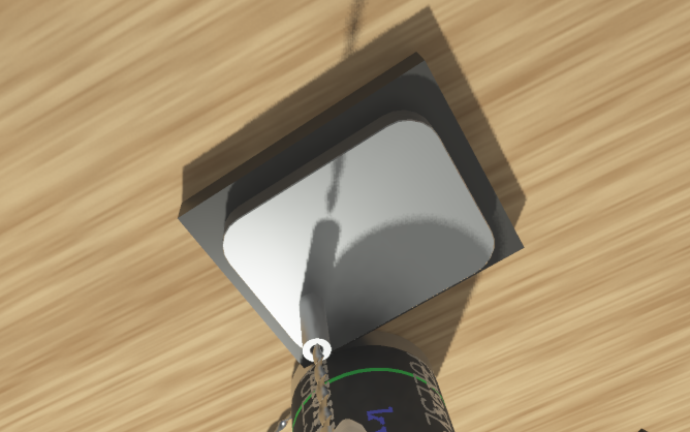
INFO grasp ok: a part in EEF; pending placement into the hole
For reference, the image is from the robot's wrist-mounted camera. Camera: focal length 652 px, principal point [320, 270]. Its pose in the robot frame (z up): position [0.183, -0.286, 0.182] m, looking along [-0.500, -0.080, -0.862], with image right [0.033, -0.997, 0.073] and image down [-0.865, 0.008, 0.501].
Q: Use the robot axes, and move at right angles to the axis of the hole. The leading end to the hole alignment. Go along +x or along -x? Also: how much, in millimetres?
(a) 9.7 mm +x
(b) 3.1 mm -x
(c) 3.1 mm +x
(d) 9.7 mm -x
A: b
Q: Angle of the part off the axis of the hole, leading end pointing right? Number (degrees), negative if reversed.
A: 0
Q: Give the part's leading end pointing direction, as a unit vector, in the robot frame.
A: [-0.06, -0.01, -1.00]
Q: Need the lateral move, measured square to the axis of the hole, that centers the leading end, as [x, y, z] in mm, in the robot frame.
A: [-3.1, -0.1, 0.0]
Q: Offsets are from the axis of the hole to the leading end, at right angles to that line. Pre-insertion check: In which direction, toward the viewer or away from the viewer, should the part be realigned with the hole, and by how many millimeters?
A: Away from the viewer, 3.1 mm
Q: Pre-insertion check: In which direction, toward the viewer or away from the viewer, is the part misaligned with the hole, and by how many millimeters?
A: Toward the viewer, 3.1 mm
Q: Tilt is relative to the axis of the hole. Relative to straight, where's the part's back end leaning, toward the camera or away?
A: It's leaning toward the camera.
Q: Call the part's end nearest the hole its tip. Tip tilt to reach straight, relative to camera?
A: 4° toward the camera.
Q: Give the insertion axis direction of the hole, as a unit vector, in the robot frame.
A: [0.00, 0.00, -1.00]
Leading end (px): [317, 348]
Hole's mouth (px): [316, 350]
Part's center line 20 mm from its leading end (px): [323, 395]
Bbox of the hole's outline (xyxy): [310, 345, 322, 355]
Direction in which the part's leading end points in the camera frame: [-0.07, -0.45, 0.89]
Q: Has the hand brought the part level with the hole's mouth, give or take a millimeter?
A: No
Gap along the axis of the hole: 3.2 mm
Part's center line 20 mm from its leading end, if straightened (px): [323, 399]
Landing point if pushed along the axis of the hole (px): [316, 340]
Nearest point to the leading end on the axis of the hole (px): [317, 357]
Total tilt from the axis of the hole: 4°
